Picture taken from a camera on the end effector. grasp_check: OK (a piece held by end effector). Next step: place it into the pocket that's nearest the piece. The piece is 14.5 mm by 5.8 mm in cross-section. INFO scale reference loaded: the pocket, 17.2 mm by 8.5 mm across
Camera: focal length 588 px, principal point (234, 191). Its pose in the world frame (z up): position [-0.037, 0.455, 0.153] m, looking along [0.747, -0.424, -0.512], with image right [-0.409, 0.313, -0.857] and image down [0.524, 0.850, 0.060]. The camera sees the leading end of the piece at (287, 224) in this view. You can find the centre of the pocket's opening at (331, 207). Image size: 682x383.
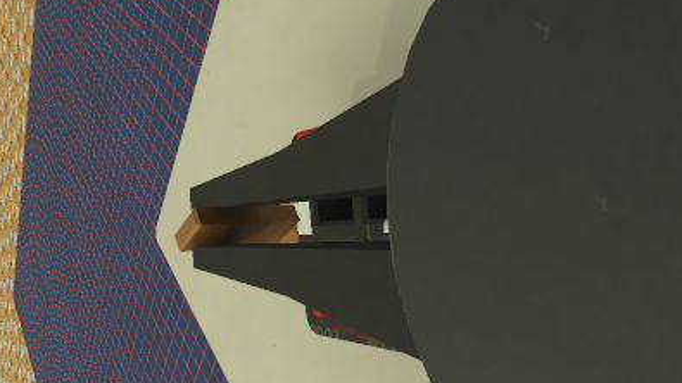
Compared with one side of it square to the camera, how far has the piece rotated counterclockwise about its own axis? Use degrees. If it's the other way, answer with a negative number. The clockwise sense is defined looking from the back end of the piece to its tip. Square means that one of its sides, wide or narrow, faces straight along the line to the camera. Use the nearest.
+29

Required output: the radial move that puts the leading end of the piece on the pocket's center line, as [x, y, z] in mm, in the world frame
[-4.8, -1.9, 0.0]

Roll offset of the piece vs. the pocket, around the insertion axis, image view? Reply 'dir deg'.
ccw 29

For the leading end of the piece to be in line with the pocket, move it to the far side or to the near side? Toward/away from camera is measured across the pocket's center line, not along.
near side

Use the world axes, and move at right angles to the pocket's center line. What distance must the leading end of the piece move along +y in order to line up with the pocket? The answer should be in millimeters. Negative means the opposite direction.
-2

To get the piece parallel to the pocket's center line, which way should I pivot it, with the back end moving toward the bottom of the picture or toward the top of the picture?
down

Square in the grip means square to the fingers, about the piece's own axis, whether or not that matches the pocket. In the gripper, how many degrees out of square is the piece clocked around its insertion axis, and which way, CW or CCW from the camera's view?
29° CCW

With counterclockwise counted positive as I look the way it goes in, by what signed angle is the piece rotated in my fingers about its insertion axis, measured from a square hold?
29°

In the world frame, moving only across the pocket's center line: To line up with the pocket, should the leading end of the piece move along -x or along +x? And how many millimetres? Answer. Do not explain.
5 mm -x

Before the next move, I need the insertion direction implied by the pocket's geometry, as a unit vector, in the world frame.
[0.00, 0.00, -1.00]

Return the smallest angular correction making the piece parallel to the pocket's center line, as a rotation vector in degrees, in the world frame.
[-1, 3, 0]

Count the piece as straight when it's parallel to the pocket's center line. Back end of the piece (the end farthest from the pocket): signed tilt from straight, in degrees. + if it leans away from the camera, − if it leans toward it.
-2°
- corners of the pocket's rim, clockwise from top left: (312, 196), (348, 192), (350, 220), (315, 222)
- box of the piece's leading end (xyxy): [274, 208, 300, 240]
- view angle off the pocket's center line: 50 degrees
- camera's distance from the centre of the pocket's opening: 18.9 cm
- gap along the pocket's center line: 15 mm
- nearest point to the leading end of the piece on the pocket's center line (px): (292, 211)
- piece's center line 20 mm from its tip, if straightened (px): (231, 230)
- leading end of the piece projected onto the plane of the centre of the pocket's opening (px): (325, 220)
